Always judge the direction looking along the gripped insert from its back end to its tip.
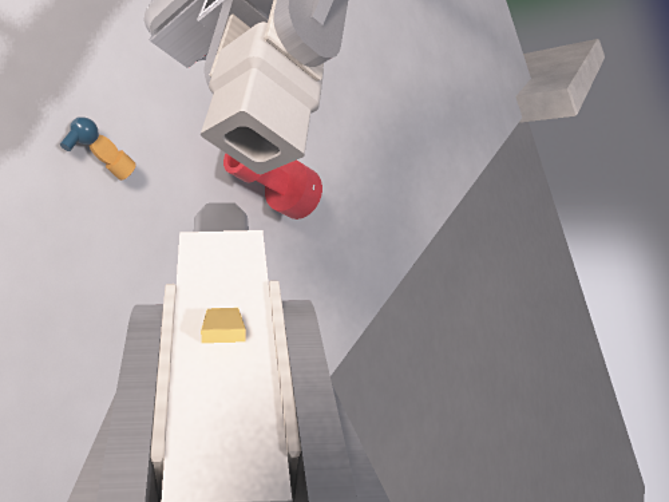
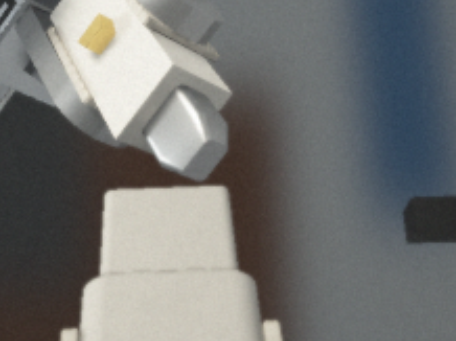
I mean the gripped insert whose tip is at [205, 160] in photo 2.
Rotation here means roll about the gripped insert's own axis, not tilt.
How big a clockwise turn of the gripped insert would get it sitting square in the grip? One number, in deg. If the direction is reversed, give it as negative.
0
